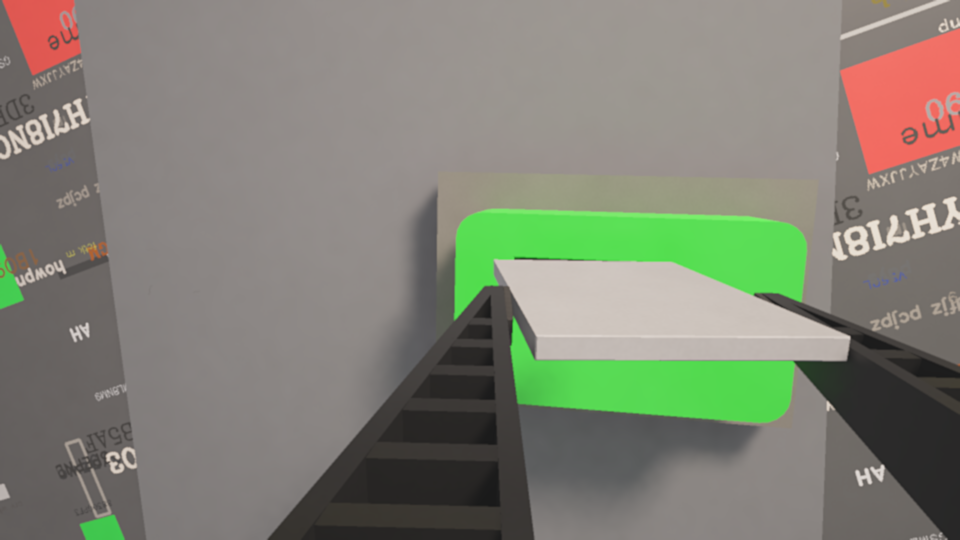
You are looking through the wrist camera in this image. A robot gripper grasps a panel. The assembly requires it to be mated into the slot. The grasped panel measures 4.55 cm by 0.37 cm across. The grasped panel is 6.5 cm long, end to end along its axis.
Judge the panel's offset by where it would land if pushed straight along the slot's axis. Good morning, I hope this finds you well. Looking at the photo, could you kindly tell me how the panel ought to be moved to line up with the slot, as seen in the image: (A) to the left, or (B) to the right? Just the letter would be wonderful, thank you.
B
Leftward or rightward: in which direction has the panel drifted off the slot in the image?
Leftward
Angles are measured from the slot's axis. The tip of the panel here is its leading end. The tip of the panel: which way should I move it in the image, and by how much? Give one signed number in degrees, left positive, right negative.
-12°
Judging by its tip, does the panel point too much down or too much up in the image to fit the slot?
up
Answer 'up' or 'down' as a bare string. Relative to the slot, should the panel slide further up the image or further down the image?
down
